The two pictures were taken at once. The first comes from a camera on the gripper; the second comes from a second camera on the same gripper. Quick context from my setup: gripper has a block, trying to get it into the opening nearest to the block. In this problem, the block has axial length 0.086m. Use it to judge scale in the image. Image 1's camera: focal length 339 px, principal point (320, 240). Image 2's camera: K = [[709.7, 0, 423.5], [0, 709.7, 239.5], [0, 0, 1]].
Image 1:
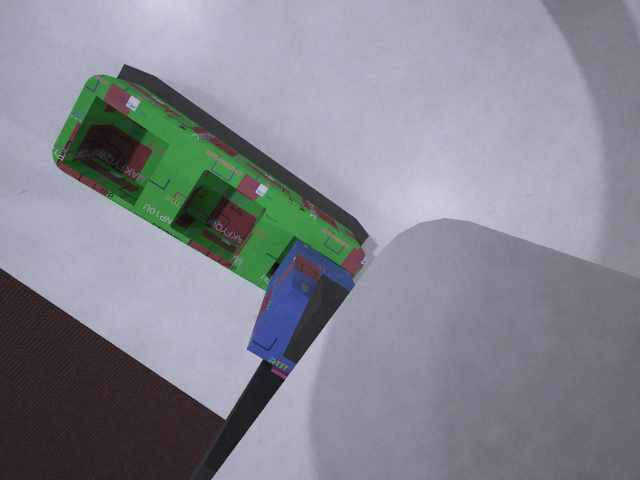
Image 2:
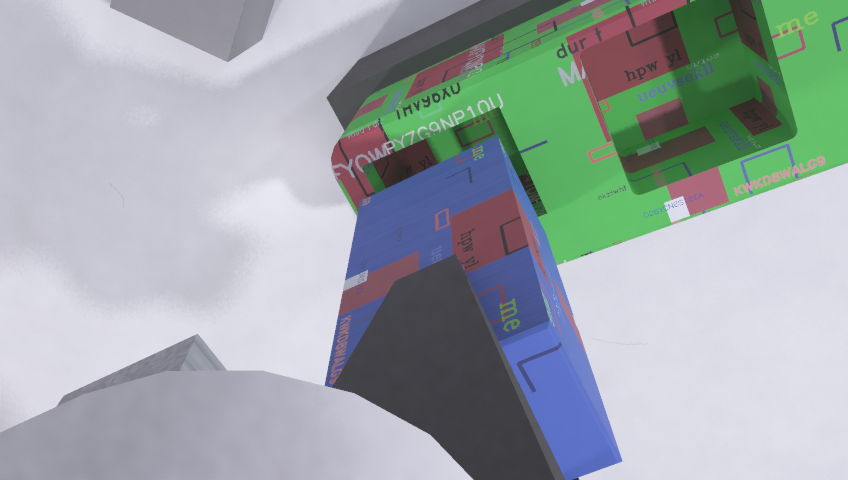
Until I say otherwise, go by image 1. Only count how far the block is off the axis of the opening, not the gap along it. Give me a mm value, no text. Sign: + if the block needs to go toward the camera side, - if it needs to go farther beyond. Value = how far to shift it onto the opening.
-2
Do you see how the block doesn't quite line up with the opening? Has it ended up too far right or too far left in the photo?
It's ended up too far right.
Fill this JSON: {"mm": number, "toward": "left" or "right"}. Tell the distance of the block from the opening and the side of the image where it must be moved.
{"mm": 3, "toward": "left"}
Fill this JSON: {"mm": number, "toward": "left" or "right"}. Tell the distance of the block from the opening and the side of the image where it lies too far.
{"mm": 3, "toward": "right"}
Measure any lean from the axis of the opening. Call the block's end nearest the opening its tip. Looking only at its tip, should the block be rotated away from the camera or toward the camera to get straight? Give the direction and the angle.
Toward the camera, 6°
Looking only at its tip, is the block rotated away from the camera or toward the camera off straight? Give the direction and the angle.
Away from the camera, 6°
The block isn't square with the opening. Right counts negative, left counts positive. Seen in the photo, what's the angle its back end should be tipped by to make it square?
-2°
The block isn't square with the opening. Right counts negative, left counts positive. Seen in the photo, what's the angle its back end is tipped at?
2°
